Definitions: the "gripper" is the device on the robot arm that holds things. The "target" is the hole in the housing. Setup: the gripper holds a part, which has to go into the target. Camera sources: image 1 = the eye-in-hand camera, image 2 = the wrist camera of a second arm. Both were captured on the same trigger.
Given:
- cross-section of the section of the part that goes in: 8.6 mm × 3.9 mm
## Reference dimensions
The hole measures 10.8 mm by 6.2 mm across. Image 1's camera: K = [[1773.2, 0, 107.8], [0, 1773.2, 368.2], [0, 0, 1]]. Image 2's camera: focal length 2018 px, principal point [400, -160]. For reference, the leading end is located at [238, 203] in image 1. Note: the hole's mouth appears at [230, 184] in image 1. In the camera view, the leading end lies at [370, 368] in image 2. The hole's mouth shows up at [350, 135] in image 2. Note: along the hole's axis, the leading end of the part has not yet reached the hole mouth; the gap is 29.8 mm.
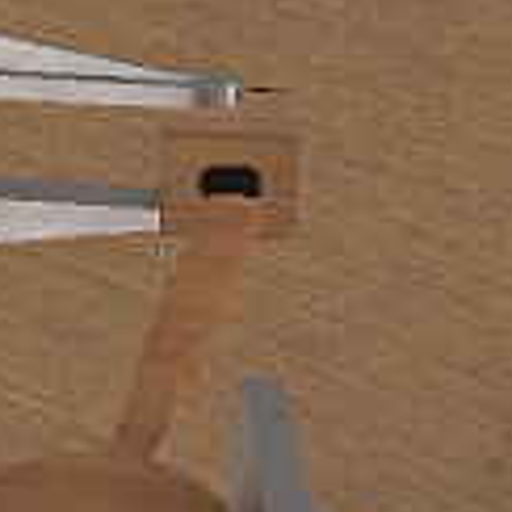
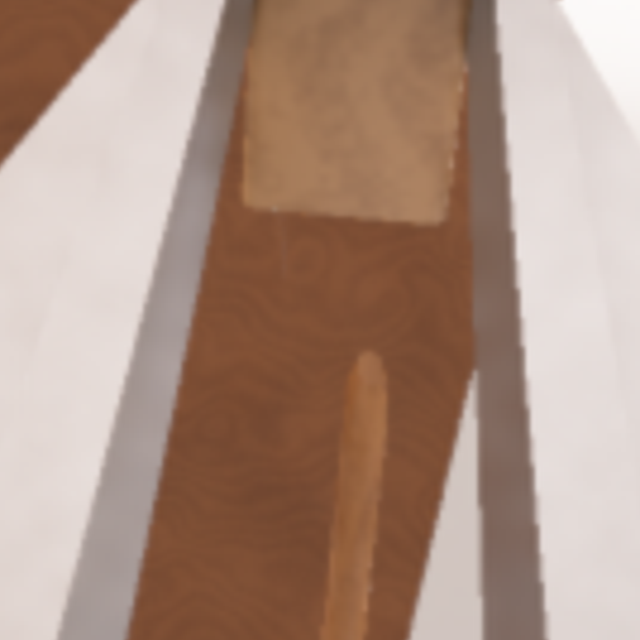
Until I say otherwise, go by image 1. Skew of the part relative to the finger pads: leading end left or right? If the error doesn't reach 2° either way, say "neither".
right
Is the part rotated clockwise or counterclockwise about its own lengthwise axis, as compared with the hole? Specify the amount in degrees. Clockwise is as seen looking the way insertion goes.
5° clockwise
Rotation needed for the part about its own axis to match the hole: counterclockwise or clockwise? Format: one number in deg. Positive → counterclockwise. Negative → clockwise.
5
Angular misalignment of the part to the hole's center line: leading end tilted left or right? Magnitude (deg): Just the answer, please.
8° right
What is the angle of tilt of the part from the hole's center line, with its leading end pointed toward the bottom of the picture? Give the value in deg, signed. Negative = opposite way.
0
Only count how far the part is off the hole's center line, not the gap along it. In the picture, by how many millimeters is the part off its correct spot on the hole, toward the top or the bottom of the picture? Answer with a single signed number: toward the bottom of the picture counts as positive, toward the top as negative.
-4.1 mm
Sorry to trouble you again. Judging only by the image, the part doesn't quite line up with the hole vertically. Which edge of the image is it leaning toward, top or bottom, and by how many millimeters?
Top, 4.1 mm
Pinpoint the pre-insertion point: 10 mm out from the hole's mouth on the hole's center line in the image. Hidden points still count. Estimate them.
[232, 198]
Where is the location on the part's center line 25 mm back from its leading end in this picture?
[219, 246]
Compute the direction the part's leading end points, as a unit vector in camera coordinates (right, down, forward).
[0.17, -0.32, 0.93]
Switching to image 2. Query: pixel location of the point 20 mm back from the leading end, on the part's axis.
[354, 523]
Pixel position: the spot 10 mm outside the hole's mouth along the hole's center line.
[343, 216]
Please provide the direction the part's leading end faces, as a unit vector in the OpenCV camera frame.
[0.09, -0.91, -0.40]
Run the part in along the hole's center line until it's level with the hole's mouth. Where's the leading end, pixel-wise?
[394, 139]
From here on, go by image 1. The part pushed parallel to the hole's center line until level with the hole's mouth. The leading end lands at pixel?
[231, 160]
